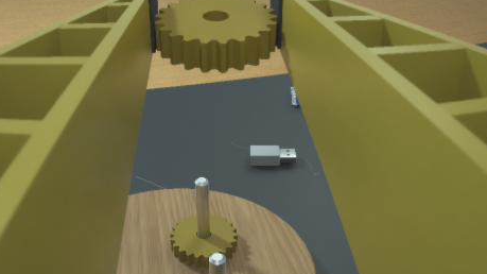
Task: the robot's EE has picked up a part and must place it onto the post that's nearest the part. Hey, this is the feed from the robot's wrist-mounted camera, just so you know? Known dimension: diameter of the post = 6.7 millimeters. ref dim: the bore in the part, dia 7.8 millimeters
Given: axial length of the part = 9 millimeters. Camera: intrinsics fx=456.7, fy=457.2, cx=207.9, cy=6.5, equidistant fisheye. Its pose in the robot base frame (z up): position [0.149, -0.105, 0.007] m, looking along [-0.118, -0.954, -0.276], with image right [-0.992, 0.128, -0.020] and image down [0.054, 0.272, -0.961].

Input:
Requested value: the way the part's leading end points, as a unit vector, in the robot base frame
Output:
[-0.01, -0.11, -0.99]
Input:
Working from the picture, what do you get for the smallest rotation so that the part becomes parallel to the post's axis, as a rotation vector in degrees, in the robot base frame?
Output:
[6, -1, 0]
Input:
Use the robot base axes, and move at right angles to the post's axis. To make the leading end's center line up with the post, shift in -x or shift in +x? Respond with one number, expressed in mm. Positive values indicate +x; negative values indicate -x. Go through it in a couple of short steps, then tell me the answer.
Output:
Move right ≈ -0.6 mm, along [-0.99, 0.14, 0.00]
Move away from the camera ≈ 0.0 mm, along [-0.14, -0.99, 0.00]
x: -0.6 × -0.99 + 0.0 × -0.14 = 0.6 mm
Answer: +0.6
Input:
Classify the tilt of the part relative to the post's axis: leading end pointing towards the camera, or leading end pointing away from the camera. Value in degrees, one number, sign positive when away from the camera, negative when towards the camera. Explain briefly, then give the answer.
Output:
If it were straight, the part would be seen about 69° from end-on
It's seen about 63° from end-on
Its rear end leans 69 - 63 = 6° towards the camera, so its leading end points away from the camera
Answer: +6
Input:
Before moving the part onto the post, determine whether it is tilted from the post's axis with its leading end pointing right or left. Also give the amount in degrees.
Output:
0°
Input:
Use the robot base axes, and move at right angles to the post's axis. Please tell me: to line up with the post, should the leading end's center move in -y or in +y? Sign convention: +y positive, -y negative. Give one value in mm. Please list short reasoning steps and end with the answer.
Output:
Move right ≈ -0.6 mm, along [-0.99, 0.14, 0.00]
Move away from the camera ≈ 0.0 mm, along [-0.14, -0.99, 0.00]
y: -0.6 × 0.14 + 0.0 × -0.99 = -0.1 mm
Answer: -0.1
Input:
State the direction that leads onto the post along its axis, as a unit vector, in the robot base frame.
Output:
[0.00, 0.00, -1.00]
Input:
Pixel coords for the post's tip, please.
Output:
[217, 256]
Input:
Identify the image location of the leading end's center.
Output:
[216, 42]
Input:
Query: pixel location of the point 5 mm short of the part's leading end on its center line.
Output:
[216, 27]
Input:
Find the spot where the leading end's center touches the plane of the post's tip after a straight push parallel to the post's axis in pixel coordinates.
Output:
[218, 256]
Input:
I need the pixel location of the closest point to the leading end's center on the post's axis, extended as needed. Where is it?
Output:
[214, 42]
